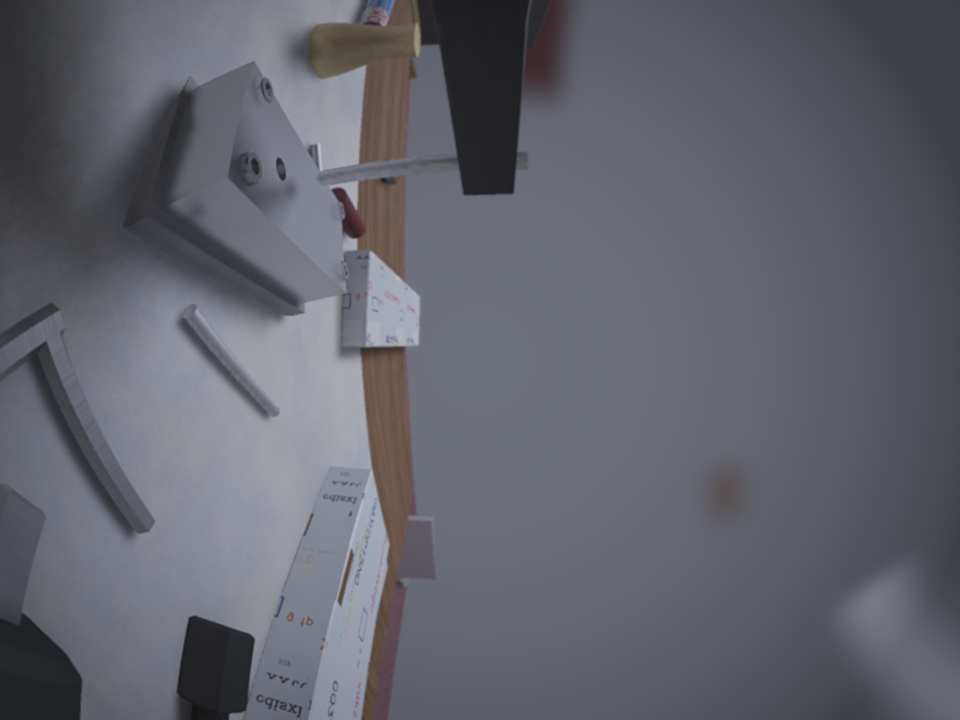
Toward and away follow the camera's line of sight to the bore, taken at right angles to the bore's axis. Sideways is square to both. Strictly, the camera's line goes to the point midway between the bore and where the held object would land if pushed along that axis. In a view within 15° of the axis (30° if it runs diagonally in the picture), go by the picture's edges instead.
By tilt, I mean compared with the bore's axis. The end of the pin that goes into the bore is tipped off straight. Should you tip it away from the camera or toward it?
toward

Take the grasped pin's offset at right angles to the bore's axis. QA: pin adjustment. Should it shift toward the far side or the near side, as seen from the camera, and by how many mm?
Near side, 9 mm

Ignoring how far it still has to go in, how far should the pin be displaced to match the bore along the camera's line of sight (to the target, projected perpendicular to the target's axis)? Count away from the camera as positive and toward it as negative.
-9 mm

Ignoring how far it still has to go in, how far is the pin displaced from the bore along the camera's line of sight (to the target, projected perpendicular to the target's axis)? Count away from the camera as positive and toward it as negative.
+9 mm

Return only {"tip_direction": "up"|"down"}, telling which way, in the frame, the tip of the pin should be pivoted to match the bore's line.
{"tip_direction": "down"}

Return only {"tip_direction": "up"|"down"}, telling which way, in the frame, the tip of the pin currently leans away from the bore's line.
{"tip_direction": "up"}

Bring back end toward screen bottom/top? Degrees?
Toward screen top, 5°

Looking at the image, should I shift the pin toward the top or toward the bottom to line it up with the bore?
Shift it toward the top of the image.

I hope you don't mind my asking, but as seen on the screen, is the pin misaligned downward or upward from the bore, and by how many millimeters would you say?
Downward, 5 mm

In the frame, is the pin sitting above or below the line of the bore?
Below
